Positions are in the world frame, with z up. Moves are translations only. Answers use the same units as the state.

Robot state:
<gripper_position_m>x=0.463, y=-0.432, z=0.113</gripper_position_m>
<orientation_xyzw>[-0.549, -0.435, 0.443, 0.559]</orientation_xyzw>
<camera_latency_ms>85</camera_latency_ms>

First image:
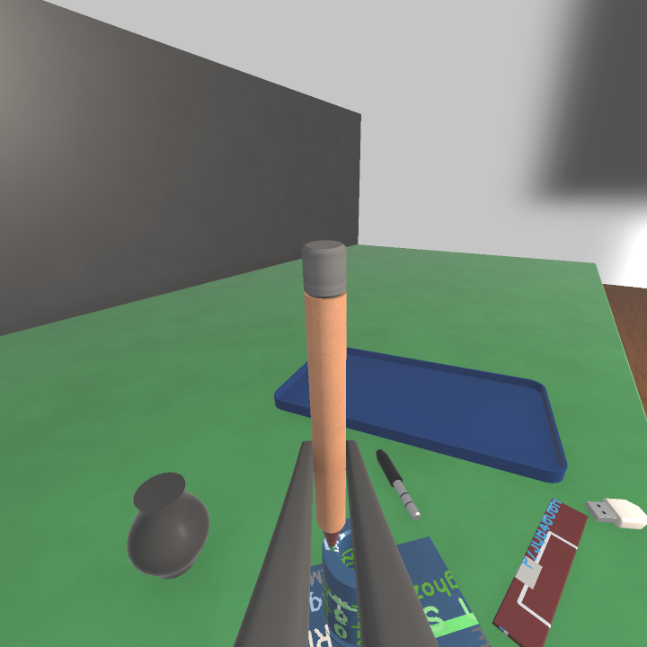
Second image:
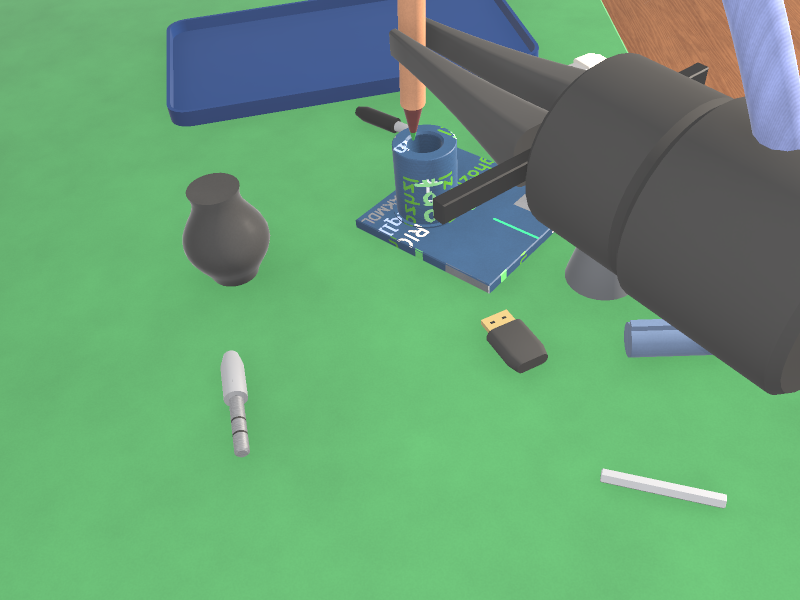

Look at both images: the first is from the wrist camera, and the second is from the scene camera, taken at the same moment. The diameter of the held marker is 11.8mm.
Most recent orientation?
[-0.549, -0.435, 0.443, 0.559]
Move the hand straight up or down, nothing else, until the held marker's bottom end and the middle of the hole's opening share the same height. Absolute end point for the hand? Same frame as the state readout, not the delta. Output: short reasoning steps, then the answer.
Now at x=0.463, y=-0.432, z=0.113
Move by x=0.000, y=0.000, z=-0.010
x: 0.463 + 0.000 = 0.463
y: -0.432 + 0.000 = -0.432
z: 0.113 - 0.010 = 0.103
Answer: x=0.463, y=-0.432, z=0.103
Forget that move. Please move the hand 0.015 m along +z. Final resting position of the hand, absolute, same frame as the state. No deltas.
x=0.463, y=-0.432, z=0.128
